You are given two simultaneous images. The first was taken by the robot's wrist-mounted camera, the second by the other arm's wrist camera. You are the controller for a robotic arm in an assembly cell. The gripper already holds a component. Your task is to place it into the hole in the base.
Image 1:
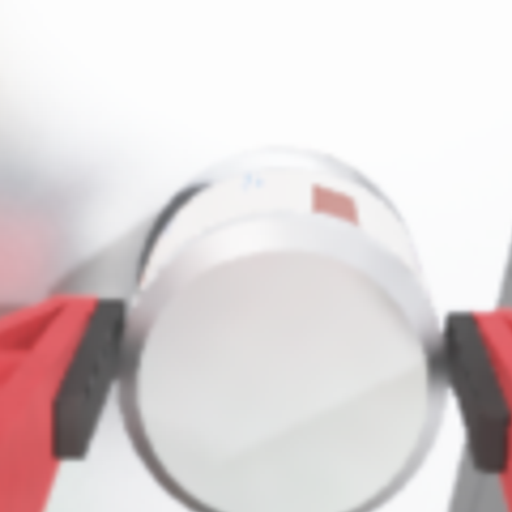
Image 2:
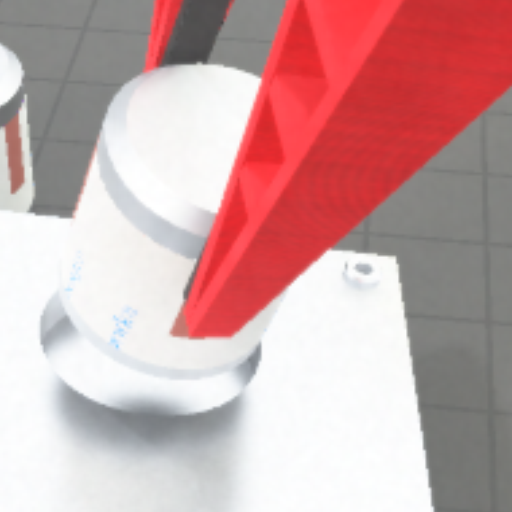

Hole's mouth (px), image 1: (281, 290)
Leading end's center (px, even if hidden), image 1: (286, 301)
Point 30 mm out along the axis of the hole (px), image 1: (345, 335)
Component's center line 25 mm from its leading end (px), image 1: (283, 374)
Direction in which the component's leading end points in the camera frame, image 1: [-0.02, -0.24, 0.97]
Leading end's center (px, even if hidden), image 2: (159, 300)
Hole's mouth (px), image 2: (151, 335)
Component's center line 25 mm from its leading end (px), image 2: (217, 166)
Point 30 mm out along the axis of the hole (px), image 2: (181, 146)
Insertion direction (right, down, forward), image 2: [-0.13, 0.71, 0.69]
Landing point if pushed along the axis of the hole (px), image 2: (153, 339)
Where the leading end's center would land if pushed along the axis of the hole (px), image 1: (273, 292)
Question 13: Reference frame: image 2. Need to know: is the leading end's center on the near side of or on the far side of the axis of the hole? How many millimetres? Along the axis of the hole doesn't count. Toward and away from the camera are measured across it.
Near side, 0.7 mm
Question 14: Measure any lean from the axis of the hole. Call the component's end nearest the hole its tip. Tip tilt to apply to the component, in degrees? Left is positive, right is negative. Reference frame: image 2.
-9°
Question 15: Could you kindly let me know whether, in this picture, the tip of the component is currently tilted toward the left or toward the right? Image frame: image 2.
The tip is tilted toward the left.
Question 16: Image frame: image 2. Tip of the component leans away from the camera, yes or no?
Yes
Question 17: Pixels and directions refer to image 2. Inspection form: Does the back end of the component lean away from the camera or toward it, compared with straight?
The back end leans 9° toward the camera.
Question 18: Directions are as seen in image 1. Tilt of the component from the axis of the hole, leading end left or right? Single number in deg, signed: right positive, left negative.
11
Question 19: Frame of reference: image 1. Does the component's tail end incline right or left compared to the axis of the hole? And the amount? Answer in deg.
Left, 11°
